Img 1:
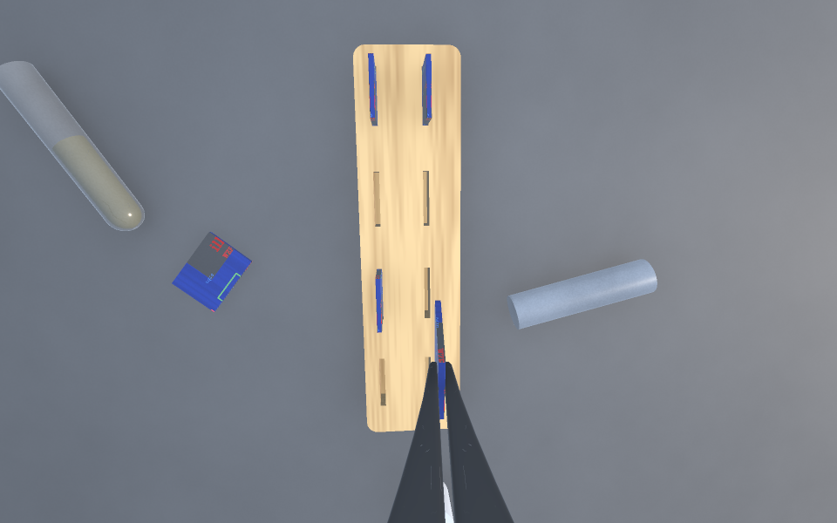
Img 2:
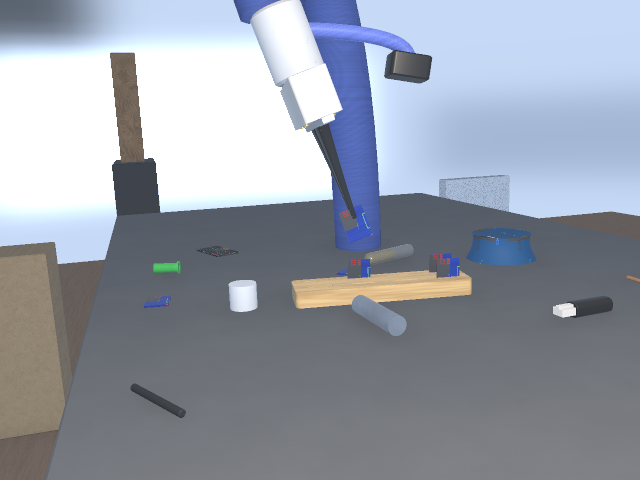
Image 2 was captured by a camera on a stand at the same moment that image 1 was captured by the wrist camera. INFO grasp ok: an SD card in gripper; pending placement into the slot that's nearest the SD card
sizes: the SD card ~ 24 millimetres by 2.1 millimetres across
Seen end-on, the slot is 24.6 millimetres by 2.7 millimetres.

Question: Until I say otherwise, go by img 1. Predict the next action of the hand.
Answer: Swing the SD card's tail end 9° right and 17° towards the camera, pivoting on its leading end. Shift the SD card 1.1 mm towards the camera. Then push it straight in.
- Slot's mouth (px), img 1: (427, 293)
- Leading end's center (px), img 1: (437, 326)
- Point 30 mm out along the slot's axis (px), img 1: (433, 311)
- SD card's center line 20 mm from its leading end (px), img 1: (439, 364)
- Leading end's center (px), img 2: (361, 238)
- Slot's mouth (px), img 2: (363, 283)
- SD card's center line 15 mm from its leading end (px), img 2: (356, 224)
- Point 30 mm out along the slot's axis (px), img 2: (362, 254)
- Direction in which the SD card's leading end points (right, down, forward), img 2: [0.36, 0.92, 0.16]
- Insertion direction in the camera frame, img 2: [0.04, 0.98, 0.19]
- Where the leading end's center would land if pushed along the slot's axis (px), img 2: (362, 283)
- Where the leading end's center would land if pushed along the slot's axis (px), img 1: (427, 295)

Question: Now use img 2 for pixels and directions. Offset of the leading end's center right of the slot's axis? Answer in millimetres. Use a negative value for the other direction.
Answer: -1.2
